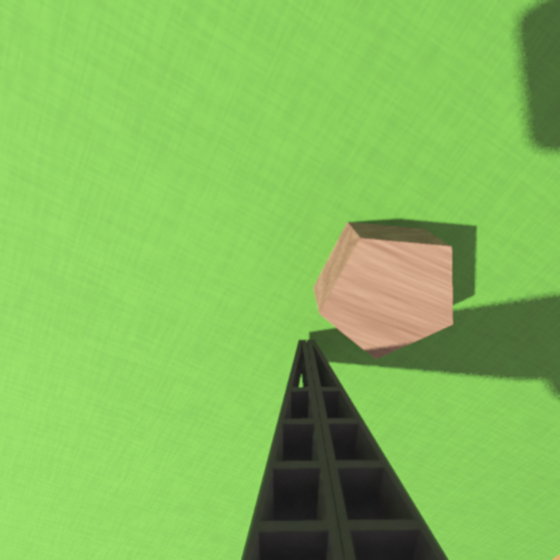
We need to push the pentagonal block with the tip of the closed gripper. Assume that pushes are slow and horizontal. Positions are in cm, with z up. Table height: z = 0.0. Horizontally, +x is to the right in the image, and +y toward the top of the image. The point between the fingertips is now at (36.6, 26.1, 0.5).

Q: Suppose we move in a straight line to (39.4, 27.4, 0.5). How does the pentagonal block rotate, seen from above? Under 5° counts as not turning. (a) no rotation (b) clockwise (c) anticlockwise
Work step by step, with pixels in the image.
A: The push goes from (306, 354) to (389, 322).
In the image, it goes mostly right.
The center of mass is at (382, 286). Projected to the push's height, it's at (378, 280).
The push's line passes below the center of mass.
Pushing right, below the center of mass, turns it counterclockwise.
Answer: c

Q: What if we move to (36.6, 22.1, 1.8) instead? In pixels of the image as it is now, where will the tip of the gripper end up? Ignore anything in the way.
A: (305, 464)

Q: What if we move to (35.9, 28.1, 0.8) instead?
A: (287, 309)

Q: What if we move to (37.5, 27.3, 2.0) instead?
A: (339, 349)
